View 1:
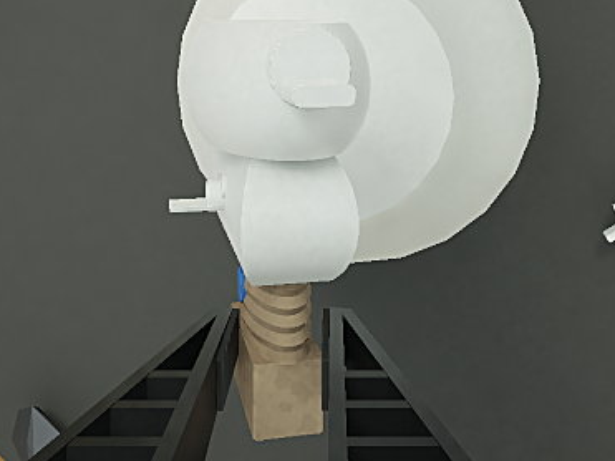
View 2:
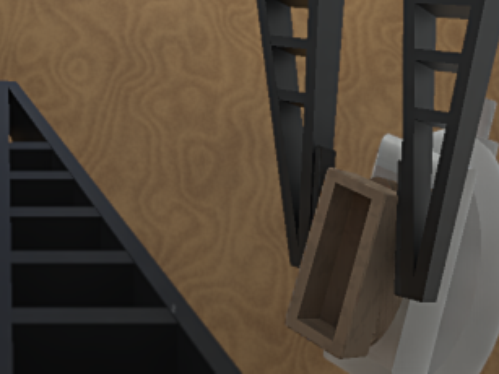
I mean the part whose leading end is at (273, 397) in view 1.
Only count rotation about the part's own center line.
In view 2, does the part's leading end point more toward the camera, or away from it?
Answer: toward
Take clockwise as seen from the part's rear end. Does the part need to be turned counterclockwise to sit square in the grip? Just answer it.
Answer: no
